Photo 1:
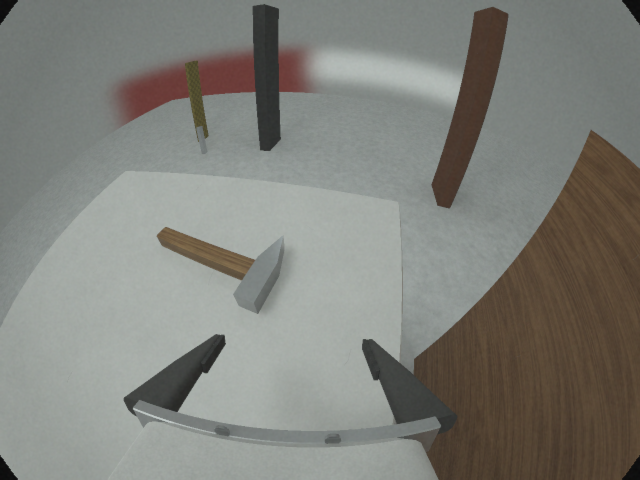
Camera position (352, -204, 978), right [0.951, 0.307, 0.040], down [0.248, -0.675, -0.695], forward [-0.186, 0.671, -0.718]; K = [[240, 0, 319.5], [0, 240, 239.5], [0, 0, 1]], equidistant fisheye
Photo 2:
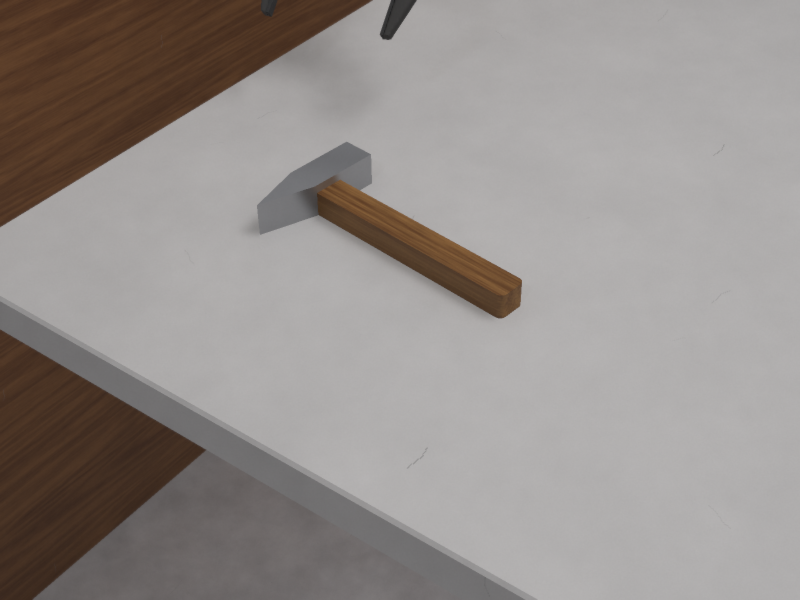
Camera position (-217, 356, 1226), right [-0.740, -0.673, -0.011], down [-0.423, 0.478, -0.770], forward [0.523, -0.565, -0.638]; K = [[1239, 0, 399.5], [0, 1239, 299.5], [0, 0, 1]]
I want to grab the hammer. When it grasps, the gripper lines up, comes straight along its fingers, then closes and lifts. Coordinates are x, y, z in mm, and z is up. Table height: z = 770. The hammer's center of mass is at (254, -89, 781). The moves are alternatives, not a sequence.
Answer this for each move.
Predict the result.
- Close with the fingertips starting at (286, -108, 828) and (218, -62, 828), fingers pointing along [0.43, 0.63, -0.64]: The fingers miss it, and close on air.
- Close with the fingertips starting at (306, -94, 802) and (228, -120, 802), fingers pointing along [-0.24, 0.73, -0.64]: The fingers miss it, and close on air.
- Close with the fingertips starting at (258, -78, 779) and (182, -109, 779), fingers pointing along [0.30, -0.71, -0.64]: A finger hits the hammer on the way in.
